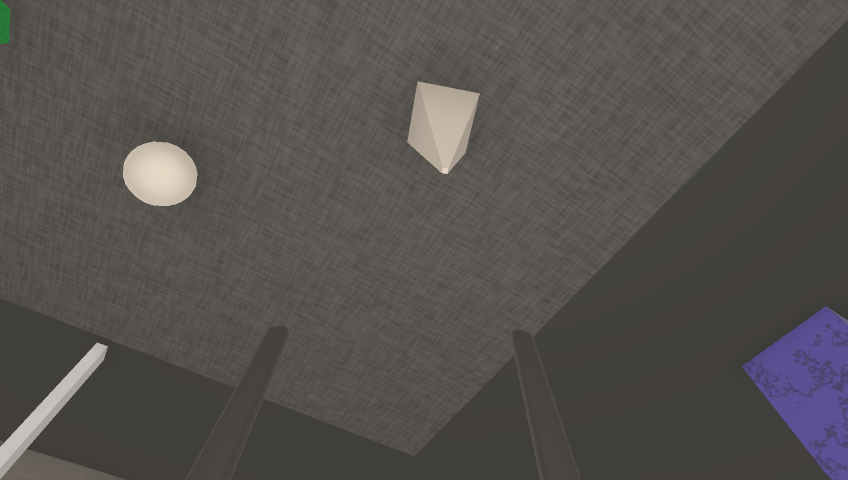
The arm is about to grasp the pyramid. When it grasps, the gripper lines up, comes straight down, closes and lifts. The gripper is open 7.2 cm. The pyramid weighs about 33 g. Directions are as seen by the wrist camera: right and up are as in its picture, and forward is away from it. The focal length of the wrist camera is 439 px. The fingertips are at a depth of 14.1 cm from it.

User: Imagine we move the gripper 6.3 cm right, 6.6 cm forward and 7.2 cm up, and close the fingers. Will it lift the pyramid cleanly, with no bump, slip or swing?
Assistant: No.

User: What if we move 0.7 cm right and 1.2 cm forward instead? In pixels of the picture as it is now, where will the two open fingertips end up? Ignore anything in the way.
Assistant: (319, 324) and (525, 328)

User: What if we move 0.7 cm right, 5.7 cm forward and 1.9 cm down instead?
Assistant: (342, 347) and (501, 350)

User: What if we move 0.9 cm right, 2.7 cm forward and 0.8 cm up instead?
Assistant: (333, 295) and (520, 298)

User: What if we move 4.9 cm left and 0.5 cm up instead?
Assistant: (137, 316) and (359, 320)
